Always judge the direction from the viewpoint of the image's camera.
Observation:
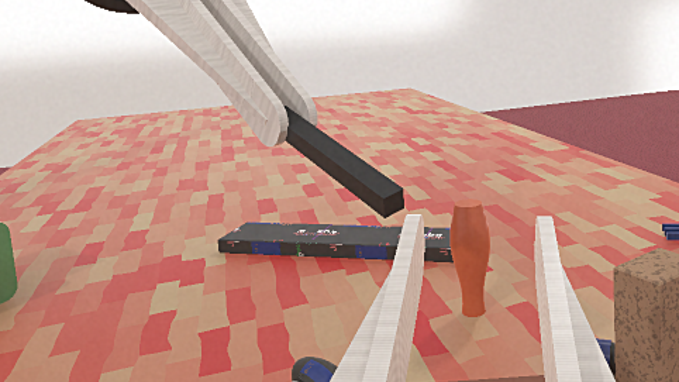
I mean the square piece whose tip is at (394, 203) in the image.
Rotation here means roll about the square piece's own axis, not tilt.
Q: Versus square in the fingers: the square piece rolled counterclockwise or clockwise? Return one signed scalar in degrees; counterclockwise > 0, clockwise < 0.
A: 11.4

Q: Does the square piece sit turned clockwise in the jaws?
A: no

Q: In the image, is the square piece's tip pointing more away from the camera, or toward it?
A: toward
